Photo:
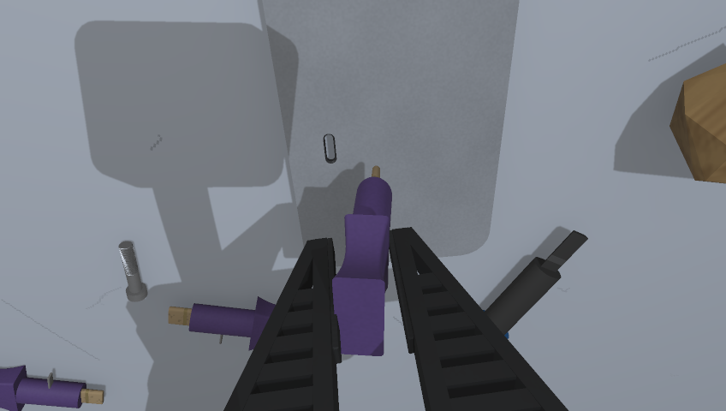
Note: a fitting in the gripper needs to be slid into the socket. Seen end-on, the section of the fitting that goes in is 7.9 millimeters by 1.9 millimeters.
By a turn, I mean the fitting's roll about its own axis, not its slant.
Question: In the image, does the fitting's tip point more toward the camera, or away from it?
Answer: away

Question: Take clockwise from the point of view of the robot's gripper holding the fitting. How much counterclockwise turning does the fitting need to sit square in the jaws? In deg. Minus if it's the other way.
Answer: 5

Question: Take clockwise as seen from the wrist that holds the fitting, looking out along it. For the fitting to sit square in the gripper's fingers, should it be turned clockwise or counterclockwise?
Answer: counterclockwise

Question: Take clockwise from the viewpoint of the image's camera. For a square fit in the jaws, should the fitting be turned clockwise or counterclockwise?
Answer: counterclockwise
